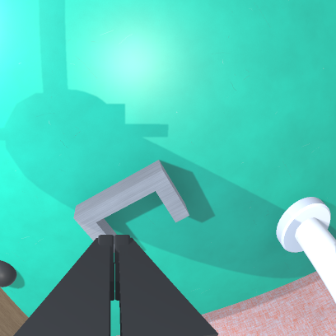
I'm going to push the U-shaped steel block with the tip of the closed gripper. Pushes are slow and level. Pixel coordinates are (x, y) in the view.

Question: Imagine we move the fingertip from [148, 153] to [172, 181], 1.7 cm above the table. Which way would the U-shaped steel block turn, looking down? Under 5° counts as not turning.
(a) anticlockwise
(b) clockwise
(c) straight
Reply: b
